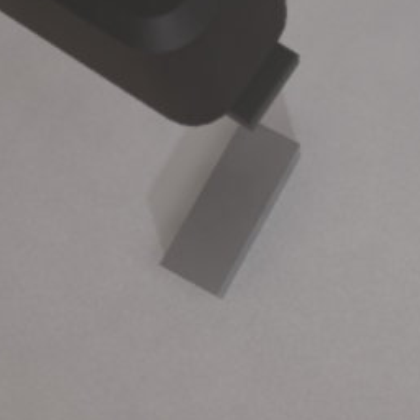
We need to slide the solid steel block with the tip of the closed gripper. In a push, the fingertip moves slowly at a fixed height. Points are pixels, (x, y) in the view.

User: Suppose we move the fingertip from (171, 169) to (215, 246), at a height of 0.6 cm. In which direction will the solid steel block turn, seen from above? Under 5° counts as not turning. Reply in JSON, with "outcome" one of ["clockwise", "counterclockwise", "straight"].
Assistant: {"outcome": "counterclockwise"}
